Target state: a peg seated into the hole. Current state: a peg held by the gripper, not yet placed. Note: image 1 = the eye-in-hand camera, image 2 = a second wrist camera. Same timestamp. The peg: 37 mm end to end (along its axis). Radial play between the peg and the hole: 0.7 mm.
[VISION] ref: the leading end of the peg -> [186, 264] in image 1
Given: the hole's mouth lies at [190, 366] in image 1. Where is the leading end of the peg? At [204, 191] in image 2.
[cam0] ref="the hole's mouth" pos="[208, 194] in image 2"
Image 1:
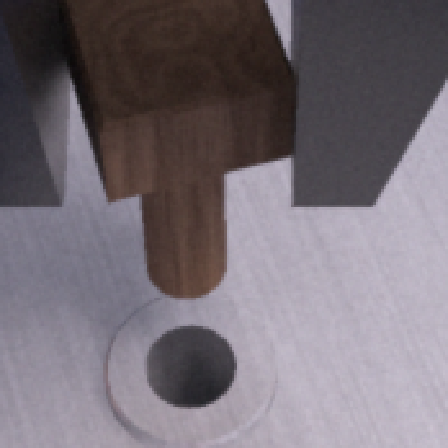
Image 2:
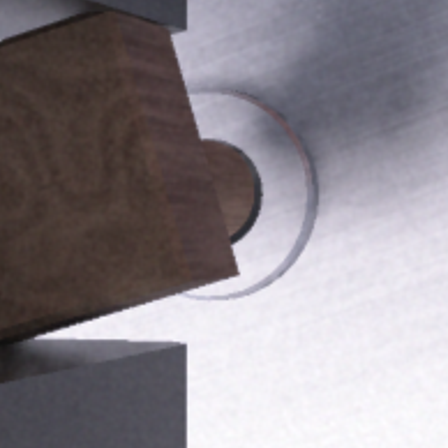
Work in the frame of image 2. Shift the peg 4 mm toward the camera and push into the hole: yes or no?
No. That move goes the wrong way. Move the peg 4 mm away from the camera. Then slide it straight in.
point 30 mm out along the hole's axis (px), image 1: [180, 209]
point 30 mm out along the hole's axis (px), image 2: [78, 189]
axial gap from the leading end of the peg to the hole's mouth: 14 mm
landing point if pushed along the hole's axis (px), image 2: [253, 194]
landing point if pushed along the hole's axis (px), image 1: [191, 332]

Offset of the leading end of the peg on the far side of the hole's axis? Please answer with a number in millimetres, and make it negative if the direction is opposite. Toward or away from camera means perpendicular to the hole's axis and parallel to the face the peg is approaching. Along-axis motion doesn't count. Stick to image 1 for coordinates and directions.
4

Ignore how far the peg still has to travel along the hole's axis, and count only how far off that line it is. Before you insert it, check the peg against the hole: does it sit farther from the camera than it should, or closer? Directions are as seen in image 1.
Farther
